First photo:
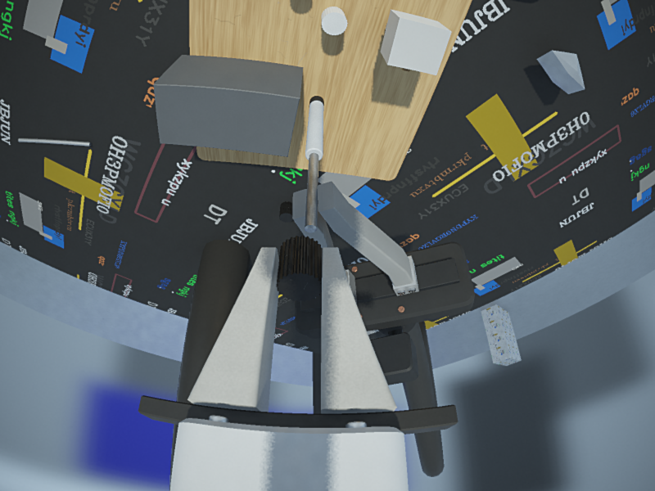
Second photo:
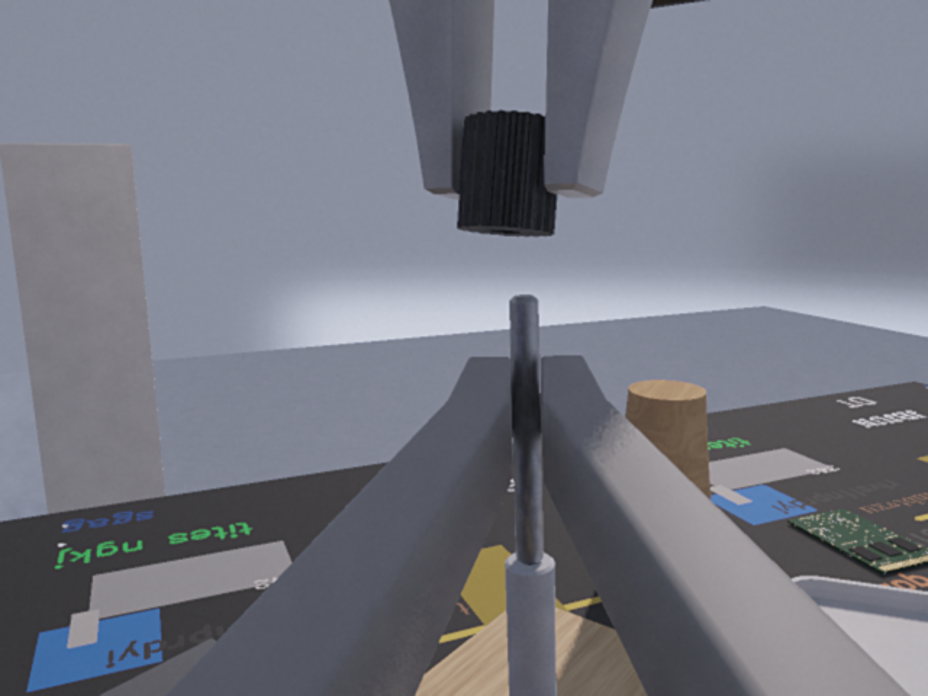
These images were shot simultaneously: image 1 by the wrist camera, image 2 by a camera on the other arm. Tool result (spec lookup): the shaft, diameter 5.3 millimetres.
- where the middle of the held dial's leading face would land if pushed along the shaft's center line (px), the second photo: (507, 294)
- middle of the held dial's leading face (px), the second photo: (505, 231)
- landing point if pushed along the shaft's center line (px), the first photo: (302, 229)
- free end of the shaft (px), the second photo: (523, 295)
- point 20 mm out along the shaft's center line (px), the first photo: (309, 271)
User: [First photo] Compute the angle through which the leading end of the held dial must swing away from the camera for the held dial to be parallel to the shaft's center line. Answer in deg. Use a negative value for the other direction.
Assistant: -11
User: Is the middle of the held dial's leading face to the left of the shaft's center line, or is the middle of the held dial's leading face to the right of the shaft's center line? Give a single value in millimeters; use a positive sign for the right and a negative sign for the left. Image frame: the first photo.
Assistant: -3.5
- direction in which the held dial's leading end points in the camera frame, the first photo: [-0.04, -0.70, 0.72]
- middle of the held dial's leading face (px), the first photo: (301, 251)
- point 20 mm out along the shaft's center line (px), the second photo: (521, 179)
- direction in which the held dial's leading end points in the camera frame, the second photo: [-0.07, 1.00, 0.06]
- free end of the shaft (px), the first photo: (310, 230)
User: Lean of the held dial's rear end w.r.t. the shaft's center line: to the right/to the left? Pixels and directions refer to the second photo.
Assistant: right
